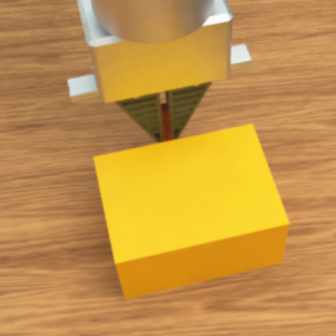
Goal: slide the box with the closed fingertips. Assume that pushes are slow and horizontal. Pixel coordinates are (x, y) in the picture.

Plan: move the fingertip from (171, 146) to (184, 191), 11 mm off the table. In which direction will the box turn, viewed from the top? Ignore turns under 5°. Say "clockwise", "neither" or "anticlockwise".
neither

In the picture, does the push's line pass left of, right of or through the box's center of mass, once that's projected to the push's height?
Through it

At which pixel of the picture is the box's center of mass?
(189, 210)

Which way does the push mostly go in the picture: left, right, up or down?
down
